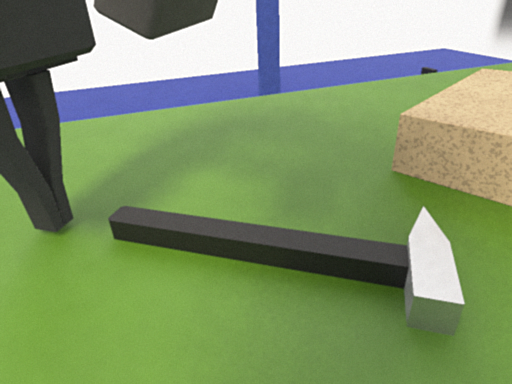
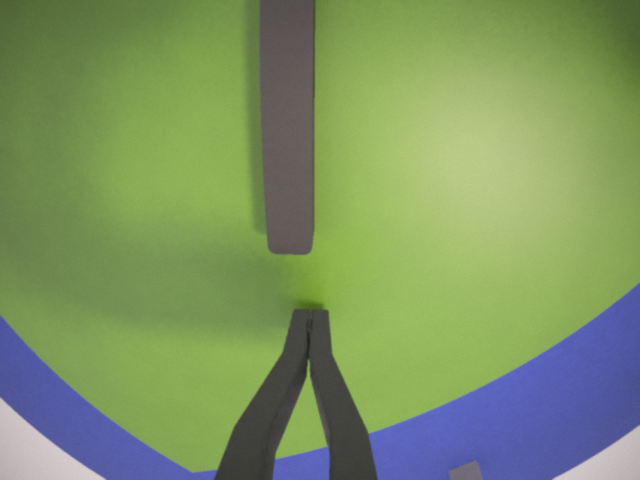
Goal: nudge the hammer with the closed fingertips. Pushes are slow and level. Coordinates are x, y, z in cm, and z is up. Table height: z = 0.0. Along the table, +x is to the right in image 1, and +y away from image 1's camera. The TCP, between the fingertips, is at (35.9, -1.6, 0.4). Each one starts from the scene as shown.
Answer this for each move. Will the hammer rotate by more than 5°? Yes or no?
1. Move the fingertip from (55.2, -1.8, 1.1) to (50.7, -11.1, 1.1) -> Yes
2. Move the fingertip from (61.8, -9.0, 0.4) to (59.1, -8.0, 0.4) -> No
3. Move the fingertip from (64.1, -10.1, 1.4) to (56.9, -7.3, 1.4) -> No
